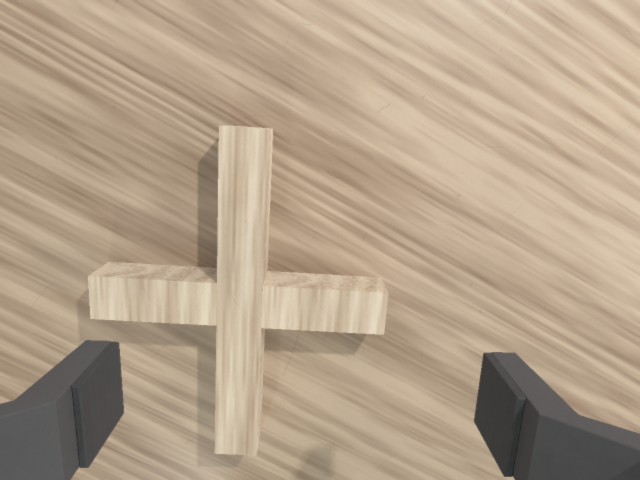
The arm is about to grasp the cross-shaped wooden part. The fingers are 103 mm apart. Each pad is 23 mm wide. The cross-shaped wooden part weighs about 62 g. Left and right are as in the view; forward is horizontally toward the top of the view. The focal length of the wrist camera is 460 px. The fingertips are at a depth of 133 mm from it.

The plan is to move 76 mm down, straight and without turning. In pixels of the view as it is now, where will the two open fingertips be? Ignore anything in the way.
(190, 286) and (418, 293)

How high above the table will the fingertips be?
10 mm

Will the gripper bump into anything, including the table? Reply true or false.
true
